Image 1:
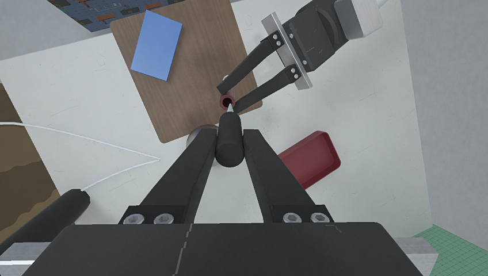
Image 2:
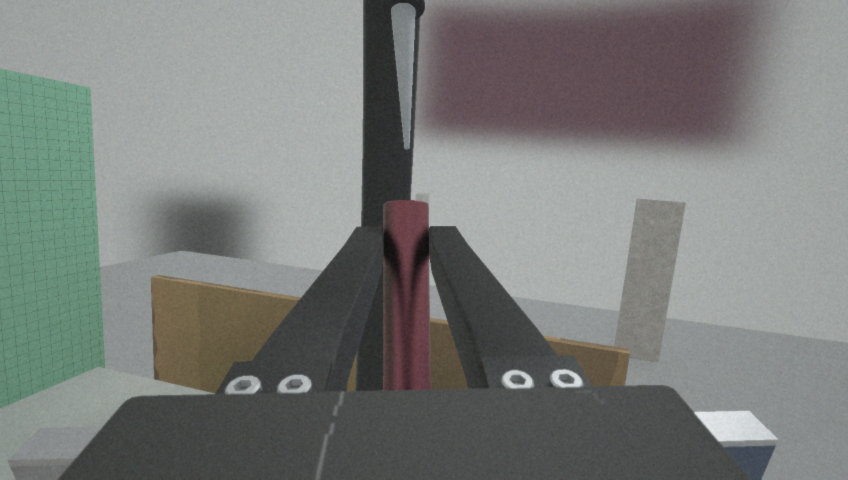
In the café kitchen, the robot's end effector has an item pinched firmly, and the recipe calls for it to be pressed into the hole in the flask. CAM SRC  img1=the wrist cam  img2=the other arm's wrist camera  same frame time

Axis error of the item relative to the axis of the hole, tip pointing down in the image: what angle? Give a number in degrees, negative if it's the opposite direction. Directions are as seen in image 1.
-1

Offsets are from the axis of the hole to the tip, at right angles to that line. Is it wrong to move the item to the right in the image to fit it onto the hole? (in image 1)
Yes

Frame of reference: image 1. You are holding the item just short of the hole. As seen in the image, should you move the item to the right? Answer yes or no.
No

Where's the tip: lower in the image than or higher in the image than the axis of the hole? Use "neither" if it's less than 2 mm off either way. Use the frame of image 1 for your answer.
higher

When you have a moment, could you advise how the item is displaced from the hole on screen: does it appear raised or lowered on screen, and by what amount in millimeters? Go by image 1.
Raised, 2 mm
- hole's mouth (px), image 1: (227, 102)
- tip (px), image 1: (230, 104)
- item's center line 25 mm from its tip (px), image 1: (230, 111)
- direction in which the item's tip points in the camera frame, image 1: [-0.05, -0.38, 0.93]
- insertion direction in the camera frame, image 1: [-0.05, -0.35, 0.93]
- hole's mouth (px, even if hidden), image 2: (406, 204)
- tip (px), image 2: (406, 148)
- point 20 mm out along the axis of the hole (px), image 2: (405, 150)
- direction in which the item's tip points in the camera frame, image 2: [0.03, 0.99, -0.11]
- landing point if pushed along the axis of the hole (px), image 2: (407, 201)
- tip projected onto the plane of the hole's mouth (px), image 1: (230, 100)

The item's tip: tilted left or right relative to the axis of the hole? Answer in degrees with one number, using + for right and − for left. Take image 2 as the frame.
+1
